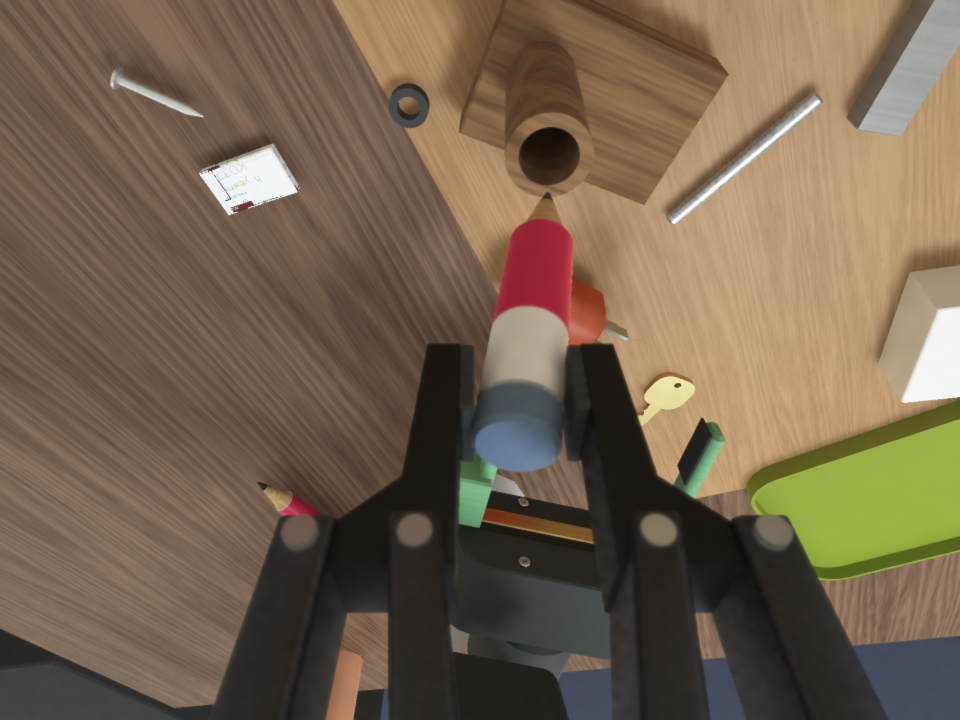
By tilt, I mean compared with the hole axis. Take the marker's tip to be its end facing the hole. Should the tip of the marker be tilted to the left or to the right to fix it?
The tip should be tilted to the left.

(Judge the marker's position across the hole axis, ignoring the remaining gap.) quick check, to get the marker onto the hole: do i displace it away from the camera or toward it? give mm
toward the camera, 5.5 mm

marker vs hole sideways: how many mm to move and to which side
1.3 mm, right
